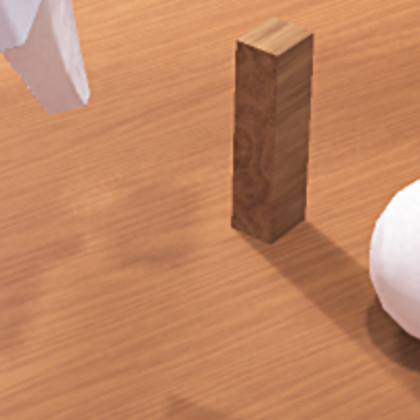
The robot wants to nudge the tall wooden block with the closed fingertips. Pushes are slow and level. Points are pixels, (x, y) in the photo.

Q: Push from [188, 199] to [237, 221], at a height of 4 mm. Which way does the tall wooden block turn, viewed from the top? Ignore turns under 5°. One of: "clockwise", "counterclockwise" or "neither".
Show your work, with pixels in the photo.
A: In the photo, it goes mostly right.
The center of mass is at [271, 132]. Projected to the push's height, it's at [268, 214].
The push's line passes below the center of mass.
Pushing right, below the center of mass, turns it counterclockwise.
Answer: counterclockwise
